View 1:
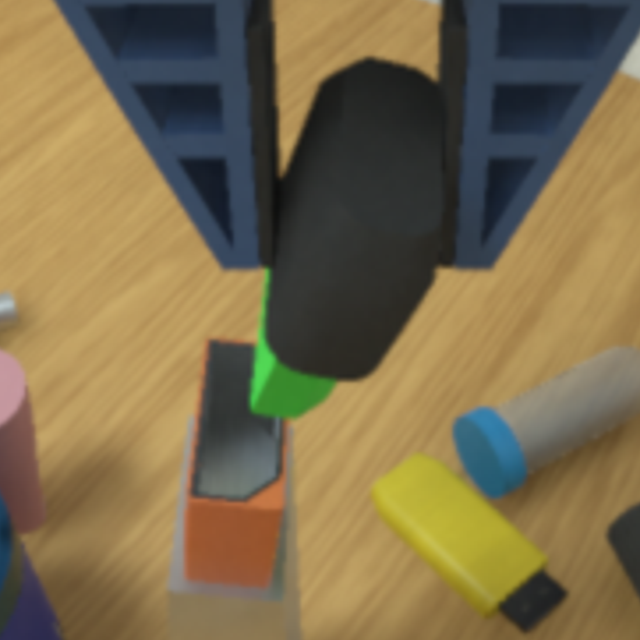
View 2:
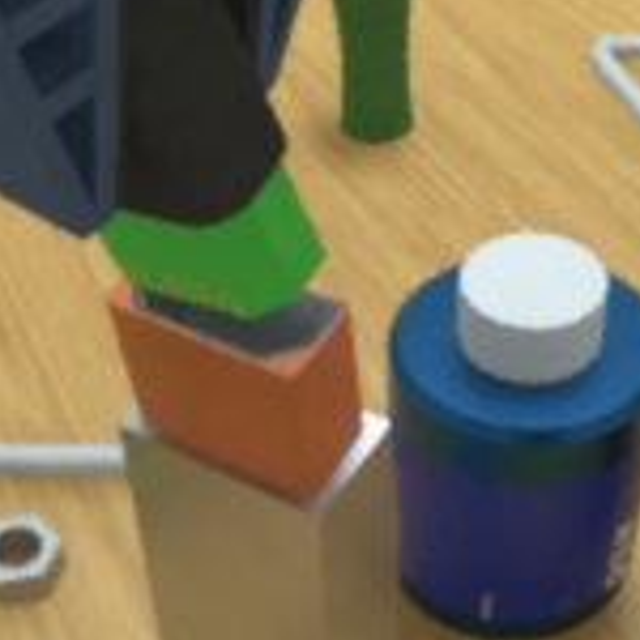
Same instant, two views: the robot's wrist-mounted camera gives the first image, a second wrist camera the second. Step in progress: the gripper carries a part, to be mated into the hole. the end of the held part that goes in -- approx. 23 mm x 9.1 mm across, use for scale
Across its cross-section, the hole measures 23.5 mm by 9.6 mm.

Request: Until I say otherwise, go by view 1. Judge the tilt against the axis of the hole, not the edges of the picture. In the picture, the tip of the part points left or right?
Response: left

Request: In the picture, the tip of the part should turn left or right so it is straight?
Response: right

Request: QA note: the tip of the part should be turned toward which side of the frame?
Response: Right

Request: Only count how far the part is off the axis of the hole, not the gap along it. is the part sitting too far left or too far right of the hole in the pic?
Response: too far right

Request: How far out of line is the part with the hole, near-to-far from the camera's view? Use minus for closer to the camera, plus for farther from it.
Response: +4.8 mm

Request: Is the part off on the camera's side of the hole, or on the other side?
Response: the other side

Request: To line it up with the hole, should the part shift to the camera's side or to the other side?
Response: the camera's side

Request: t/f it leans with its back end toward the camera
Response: true

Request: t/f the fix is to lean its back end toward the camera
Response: false
